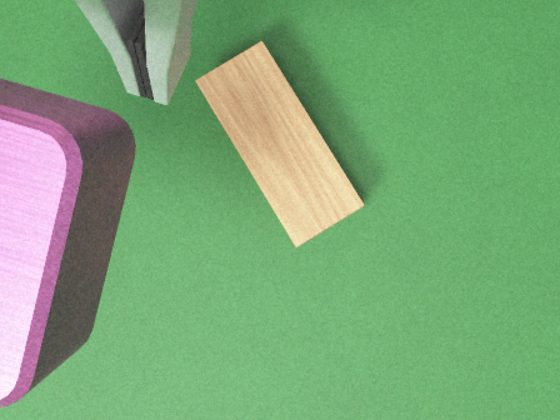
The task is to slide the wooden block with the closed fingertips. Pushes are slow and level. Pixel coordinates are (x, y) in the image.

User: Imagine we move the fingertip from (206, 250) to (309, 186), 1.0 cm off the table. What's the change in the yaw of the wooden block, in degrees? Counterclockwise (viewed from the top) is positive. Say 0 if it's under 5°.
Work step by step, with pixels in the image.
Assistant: In the image, it goes mostly right.
The center of mass is at (280, 144).
The push's line passes below the center of mass.
Pushing right, below the center of mass, turns it counterclockwise.
Answer: 36
